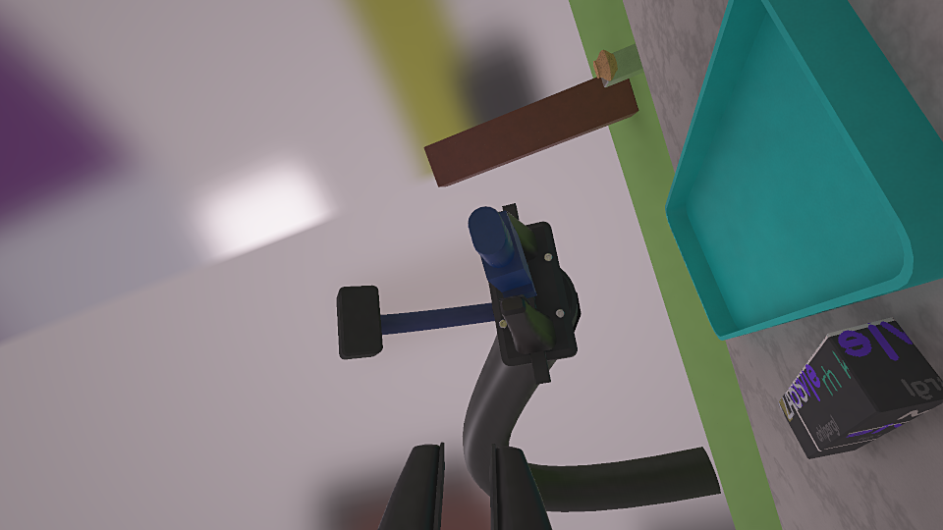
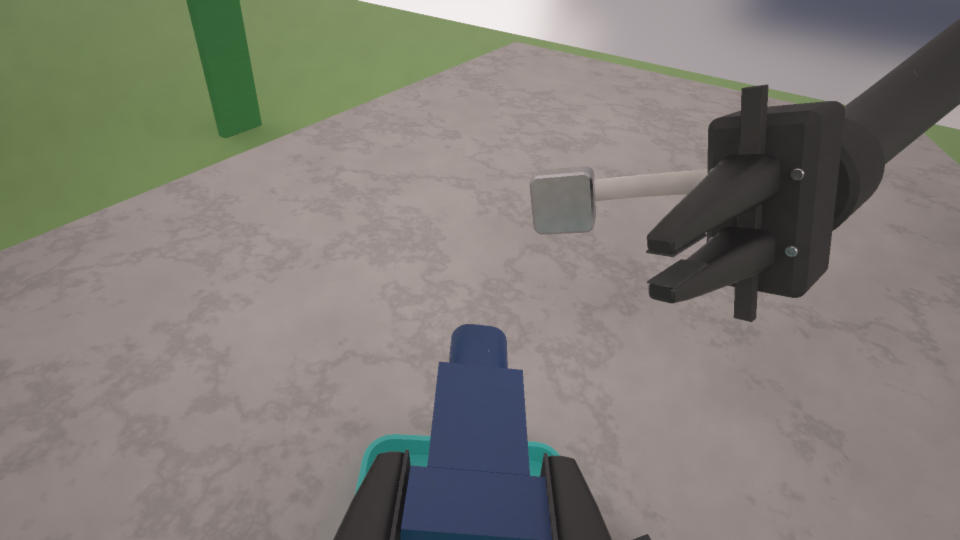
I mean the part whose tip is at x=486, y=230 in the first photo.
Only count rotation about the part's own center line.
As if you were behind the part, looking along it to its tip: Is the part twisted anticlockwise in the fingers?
No
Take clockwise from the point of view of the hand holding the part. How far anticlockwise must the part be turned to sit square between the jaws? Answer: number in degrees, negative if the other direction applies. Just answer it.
6
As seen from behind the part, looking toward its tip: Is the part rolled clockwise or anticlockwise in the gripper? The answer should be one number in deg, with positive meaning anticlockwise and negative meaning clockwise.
-6
